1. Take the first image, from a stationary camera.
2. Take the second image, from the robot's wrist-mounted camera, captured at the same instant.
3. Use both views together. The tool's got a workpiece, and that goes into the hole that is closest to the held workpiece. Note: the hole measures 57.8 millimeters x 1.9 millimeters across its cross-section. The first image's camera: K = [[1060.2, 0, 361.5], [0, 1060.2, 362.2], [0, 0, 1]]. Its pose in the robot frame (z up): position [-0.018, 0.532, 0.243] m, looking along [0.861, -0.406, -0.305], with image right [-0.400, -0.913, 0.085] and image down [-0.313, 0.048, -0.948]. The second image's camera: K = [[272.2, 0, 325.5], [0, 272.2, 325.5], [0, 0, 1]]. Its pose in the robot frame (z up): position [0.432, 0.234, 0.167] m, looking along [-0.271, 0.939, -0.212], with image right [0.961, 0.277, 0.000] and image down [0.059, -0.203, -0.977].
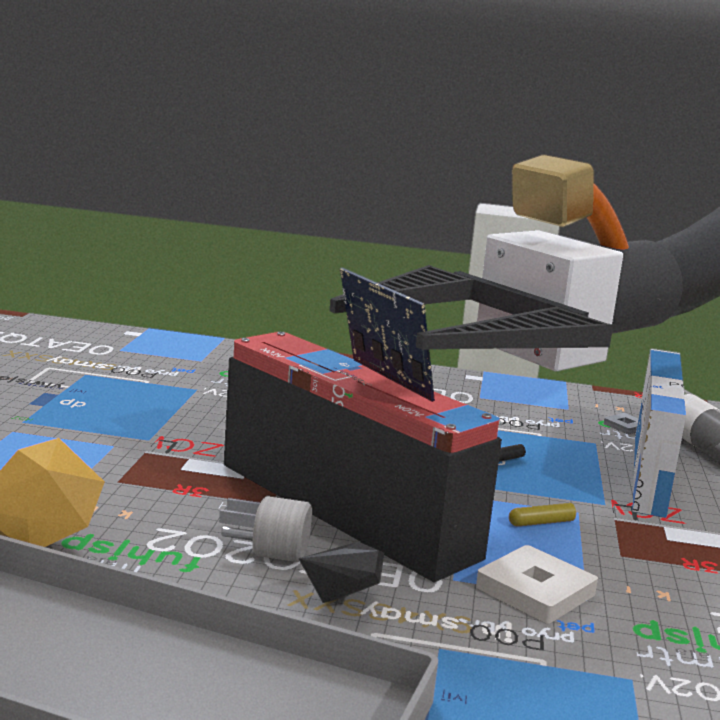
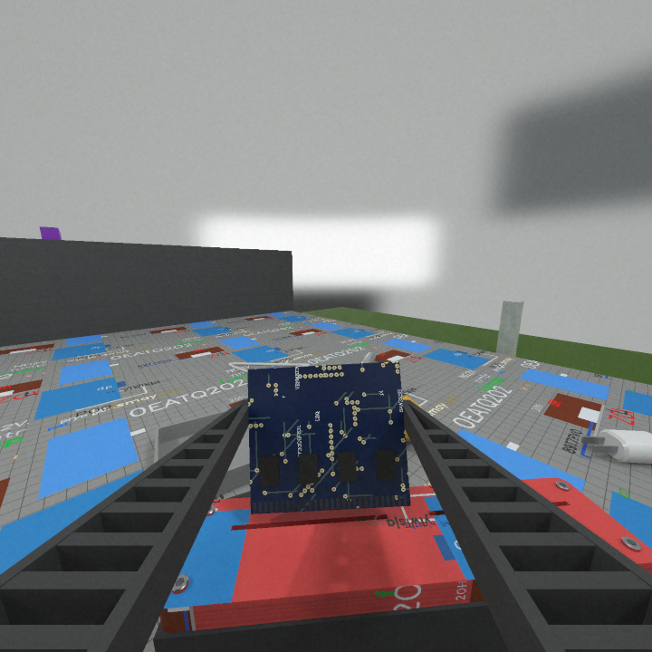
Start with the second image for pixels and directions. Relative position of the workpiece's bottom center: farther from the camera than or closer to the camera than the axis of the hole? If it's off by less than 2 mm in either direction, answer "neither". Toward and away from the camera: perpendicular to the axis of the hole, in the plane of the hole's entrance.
neither

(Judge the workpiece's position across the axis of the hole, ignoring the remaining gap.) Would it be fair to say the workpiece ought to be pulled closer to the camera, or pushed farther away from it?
pushed

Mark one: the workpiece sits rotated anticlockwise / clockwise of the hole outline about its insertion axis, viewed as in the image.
clockwise

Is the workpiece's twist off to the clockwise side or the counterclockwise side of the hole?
clockwise

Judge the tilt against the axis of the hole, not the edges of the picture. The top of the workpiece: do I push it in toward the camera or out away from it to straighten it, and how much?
In toward the camera, 18.2 degrees

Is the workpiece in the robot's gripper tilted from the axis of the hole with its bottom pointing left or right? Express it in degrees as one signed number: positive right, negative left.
2.6
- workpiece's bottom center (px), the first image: (392, 380)
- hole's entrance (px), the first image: (399, 398)
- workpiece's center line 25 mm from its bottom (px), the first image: (386, 335)
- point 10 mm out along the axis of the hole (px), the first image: (401, 379)
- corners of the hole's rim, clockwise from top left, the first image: (356, 382), (359, 381), (445, 416), (442, 417)
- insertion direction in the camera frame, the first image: [-0.09, 0.95, 0.31]
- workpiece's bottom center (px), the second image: (330, 509)
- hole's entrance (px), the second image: (311, 522)
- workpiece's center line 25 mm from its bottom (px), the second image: (327, 437)
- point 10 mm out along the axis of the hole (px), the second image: (310, 499)
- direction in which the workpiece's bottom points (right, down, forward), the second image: [0.05, 0.99, -0.10]
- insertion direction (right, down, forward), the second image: [0.00, 0.98, 0.21]
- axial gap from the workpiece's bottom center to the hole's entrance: 7 mm
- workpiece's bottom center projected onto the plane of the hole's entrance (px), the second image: (330, 525)
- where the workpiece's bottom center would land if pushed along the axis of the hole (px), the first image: (391, 393)
